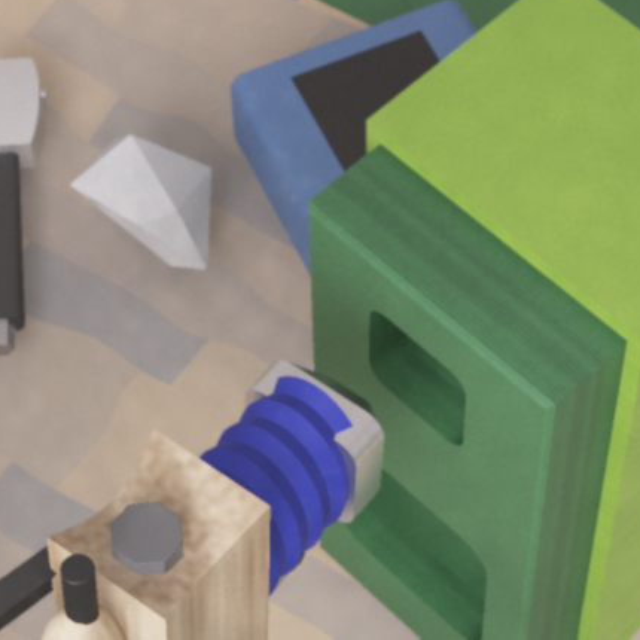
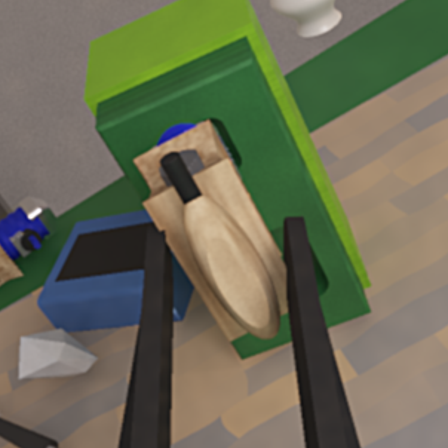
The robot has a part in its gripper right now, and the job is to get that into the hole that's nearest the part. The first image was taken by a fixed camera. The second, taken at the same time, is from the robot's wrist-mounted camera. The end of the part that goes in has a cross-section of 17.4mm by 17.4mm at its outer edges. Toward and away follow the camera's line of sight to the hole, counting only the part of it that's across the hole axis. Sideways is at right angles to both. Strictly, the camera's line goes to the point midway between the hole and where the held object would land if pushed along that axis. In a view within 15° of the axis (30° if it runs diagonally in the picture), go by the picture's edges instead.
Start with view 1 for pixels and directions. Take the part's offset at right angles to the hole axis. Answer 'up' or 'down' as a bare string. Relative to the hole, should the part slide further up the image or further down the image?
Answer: down
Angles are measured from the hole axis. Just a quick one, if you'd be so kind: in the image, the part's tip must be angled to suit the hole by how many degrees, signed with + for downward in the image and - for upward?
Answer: +6°
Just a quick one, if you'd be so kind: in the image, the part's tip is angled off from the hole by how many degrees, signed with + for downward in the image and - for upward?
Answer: -6°
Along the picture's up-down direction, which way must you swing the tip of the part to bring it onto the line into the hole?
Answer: Downward
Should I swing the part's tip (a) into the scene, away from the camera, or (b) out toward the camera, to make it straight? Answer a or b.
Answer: b
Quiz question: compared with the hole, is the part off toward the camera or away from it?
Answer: Toward it
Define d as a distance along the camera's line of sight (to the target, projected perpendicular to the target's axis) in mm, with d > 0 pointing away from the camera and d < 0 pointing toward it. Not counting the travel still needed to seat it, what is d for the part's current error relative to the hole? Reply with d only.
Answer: -7.6
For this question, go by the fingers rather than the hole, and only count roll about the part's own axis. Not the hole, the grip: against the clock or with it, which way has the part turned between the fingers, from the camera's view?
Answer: against
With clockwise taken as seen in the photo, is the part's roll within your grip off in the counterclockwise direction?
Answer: Yes
